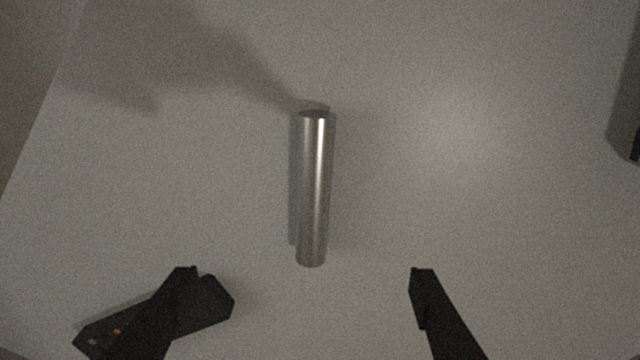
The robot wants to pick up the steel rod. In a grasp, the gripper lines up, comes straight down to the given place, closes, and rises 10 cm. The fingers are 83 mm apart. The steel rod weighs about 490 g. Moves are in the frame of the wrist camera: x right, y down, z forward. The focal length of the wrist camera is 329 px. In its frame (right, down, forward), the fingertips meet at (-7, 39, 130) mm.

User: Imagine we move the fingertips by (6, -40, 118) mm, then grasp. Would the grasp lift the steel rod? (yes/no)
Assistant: yes

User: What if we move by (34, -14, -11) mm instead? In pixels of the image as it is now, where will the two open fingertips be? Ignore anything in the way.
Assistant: (282, 247) and (512, 249)
